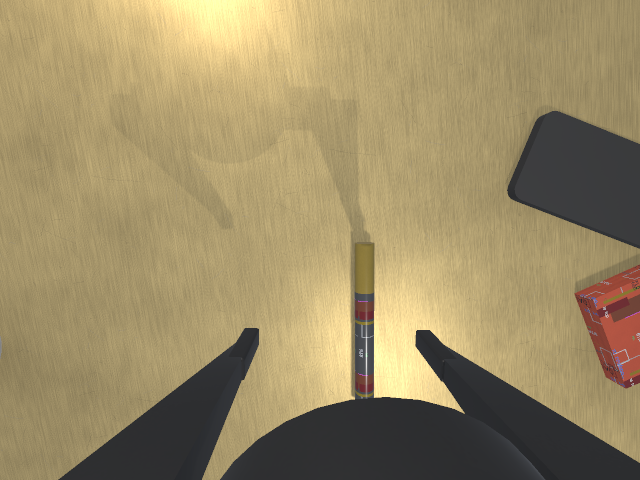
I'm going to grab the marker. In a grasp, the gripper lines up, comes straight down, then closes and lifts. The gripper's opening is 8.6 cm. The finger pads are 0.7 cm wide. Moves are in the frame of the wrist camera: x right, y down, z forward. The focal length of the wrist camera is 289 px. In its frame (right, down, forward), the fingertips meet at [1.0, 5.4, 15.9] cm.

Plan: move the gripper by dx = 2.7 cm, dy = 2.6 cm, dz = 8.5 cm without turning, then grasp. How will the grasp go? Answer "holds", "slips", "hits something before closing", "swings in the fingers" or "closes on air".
holds
